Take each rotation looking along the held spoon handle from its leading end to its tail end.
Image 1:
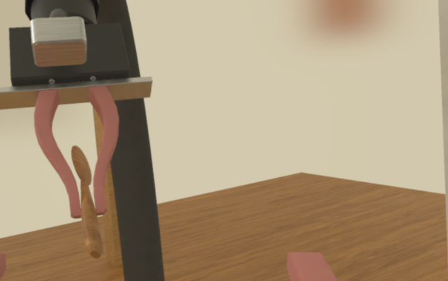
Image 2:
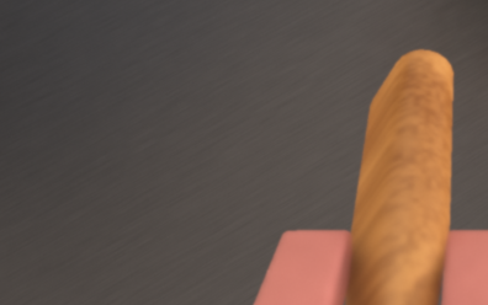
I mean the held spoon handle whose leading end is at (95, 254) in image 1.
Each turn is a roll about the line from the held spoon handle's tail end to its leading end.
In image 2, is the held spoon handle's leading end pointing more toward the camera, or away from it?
Away
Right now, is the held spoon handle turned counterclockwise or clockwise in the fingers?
Counterclockwise
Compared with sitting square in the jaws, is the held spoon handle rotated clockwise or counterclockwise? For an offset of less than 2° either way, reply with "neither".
Counterclockwise
